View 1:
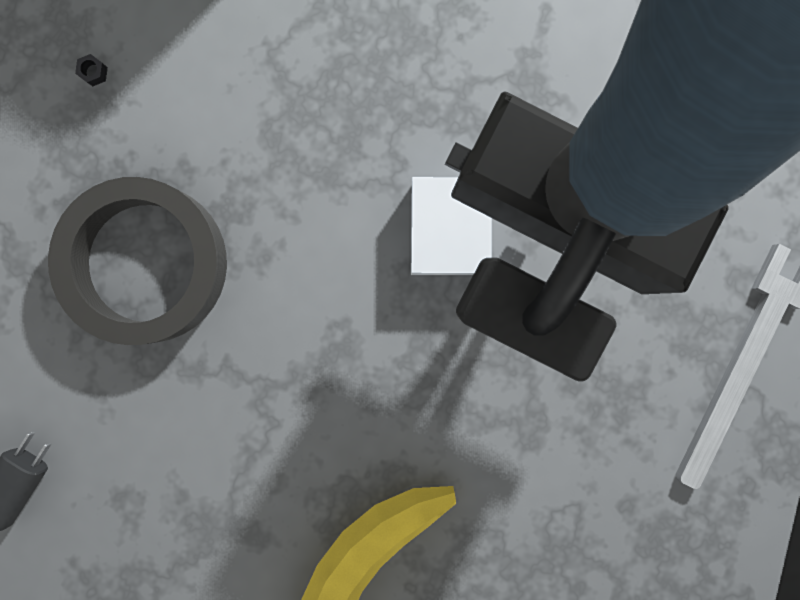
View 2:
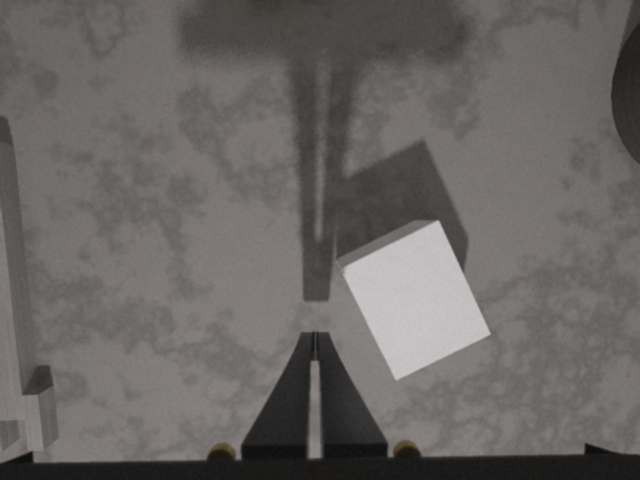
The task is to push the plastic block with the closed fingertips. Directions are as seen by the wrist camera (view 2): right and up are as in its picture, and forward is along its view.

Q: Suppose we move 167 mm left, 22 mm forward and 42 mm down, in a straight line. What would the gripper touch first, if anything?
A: The table
